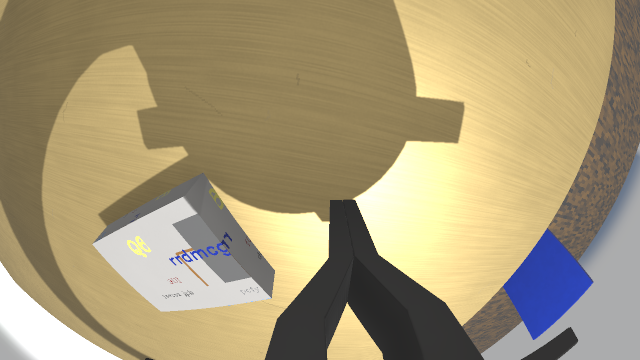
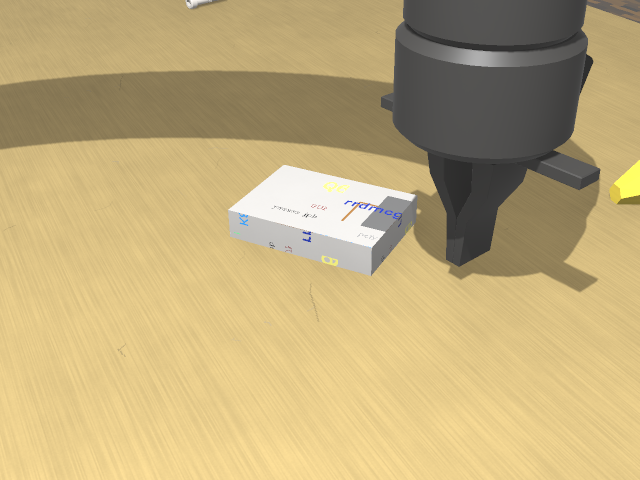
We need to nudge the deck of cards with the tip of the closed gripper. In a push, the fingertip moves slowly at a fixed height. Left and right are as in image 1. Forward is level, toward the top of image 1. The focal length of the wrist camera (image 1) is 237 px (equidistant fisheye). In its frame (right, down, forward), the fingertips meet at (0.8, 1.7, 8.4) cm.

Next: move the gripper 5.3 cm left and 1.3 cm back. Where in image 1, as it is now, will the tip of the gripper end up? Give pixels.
(211, 250)

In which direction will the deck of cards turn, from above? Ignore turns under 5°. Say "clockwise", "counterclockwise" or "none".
none
